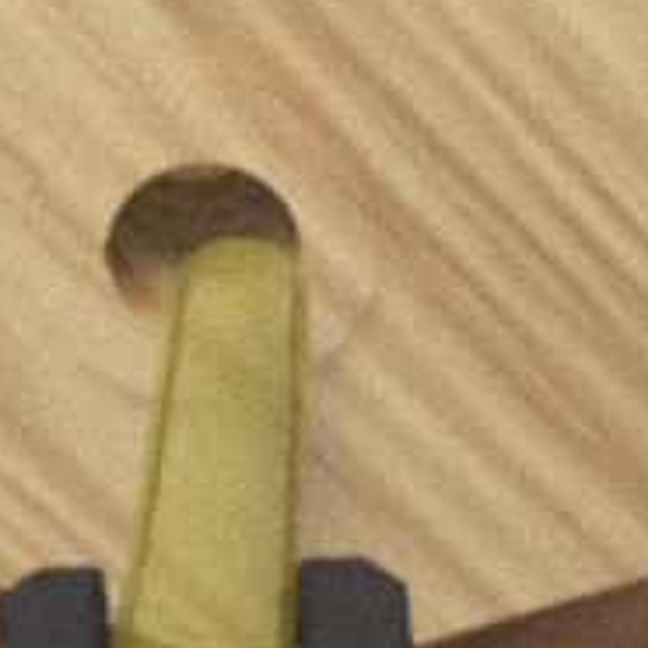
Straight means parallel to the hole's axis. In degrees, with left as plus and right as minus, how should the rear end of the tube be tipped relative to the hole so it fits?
-5°
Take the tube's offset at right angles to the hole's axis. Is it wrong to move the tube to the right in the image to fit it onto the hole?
Yes
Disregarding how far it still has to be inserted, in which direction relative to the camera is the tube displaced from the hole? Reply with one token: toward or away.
away
